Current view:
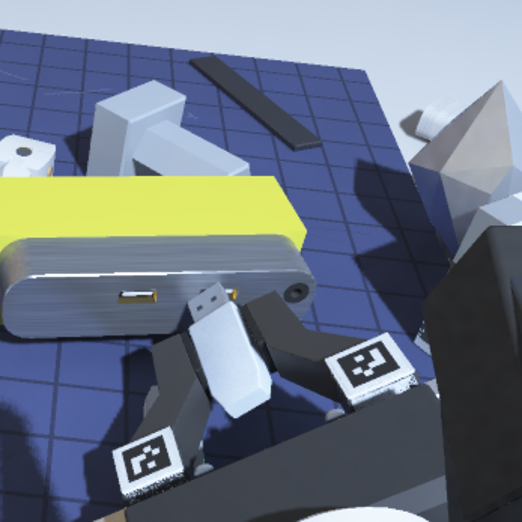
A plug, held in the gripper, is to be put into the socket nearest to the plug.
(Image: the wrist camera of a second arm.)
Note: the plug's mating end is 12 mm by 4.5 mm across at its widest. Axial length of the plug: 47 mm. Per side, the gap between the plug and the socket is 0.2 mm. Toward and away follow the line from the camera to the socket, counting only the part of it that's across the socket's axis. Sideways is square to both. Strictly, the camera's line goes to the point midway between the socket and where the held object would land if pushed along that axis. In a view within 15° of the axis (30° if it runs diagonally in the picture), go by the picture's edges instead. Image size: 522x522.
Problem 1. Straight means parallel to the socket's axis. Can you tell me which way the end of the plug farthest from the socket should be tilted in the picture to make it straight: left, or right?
Right
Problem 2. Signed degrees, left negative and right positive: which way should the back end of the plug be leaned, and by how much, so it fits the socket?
+2°
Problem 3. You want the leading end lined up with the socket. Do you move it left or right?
Right
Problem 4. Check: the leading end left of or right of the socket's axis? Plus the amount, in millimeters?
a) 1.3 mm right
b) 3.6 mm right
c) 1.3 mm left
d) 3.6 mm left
d
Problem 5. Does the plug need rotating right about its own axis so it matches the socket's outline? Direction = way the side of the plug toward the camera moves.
Yes
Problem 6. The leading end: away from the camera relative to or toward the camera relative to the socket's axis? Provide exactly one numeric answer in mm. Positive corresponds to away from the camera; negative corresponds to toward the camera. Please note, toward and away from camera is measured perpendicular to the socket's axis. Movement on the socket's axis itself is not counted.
-2.3
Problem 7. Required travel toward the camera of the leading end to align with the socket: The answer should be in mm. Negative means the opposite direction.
-2.3
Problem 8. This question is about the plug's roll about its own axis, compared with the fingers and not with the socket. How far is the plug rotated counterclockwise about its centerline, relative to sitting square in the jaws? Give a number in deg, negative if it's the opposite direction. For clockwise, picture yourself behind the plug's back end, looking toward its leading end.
14
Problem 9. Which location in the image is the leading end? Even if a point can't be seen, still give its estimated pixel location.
(205, 295)
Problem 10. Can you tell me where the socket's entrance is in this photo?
(218, 295)
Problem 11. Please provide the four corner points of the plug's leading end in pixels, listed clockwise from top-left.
(186, 302), (218, 281), (225, 289), (194, 309)
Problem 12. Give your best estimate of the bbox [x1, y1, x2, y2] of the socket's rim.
[197, 288, 238, 301]
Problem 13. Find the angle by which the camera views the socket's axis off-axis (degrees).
44
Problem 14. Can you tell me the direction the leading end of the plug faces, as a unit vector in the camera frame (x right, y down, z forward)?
[-0.11, -0.67, 0.74]
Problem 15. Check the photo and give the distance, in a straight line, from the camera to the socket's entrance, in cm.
29.6 cm
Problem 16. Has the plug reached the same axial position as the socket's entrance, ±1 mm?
Yes
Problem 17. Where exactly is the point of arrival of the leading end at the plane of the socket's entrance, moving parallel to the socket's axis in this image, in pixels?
(205, 295)
